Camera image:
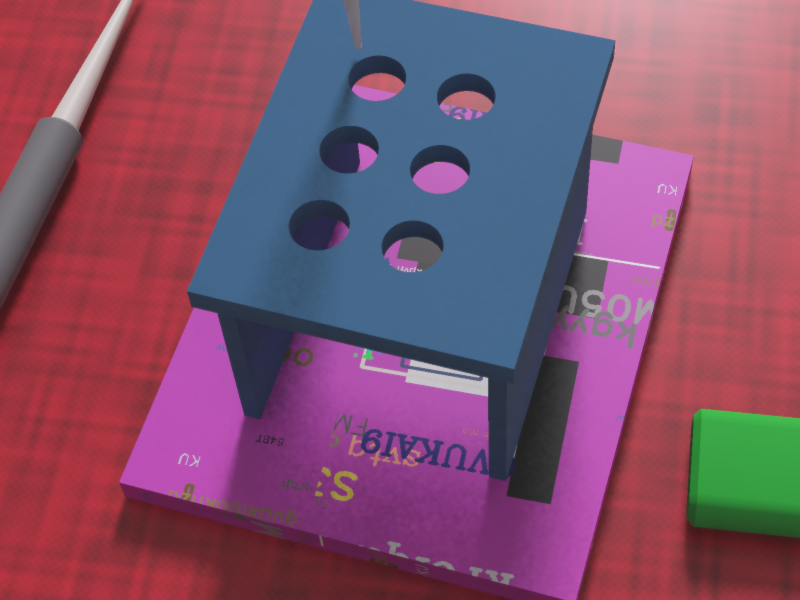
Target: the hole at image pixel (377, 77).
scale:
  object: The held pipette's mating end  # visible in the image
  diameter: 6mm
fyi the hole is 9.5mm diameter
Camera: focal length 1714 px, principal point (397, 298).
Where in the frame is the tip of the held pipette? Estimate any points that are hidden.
(358, 46)
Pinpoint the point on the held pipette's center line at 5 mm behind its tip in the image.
(355, 25)
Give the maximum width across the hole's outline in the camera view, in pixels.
58 px
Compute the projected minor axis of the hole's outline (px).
45 px
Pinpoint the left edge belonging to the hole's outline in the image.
(348, 80)
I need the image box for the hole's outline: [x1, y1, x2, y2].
[348, 55, 406, 100]
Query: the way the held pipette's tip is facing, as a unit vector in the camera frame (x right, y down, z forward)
[0.08, 0.55, 0.83]
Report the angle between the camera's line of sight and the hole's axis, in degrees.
40 degrees
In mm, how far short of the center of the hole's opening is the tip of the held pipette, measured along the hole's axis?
1.6 mm
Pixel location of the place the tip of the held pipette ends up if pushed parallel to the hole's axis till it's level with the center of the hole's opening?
(358, 52)
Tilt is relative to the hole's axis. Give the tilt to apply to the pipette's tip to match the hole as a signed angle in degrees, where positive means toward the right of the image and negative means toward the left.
-2°
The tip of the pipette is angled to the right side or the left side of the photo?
It is angled to the right side.
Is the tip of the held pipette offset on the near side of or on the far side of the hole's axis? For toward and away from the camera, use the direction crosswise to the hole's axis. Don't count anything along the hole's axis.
Far side
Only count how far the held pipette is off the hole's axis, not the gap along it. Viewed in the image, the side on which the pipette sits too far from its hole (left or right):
Left
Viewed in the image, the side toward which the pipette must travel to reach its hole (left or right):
Right
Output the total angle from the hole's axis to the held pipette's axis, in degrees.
2 degrees
